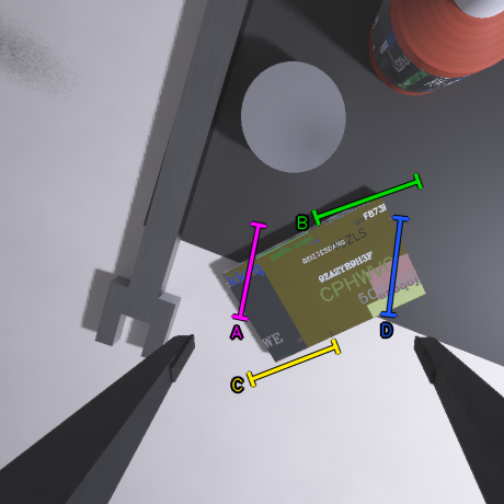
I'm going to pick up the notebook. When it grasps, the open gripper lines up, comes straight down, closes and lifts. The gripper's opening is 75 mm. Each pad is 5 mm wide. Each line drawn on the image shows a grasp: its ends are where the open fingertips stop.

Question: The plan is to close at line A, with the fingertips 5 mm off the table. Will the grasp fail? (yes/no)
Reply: yes
